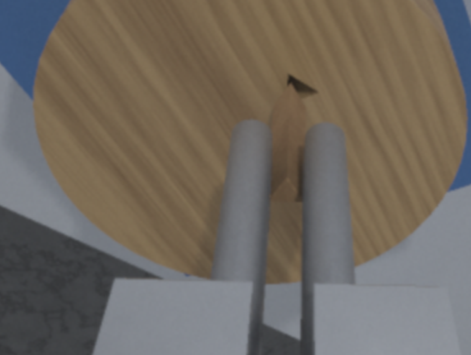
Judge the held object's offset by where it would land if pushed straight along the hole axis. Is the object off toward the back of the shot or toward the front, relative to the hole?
Toward the back
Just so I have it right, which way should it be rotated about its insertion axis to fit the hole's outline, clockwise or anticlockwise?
Anticlockwise
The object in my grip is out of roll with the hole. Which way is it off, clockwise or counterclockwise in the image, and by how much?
Clockwise, by 27°.
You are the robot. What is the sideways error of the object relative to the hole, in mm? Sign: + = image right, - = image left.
-2 mm
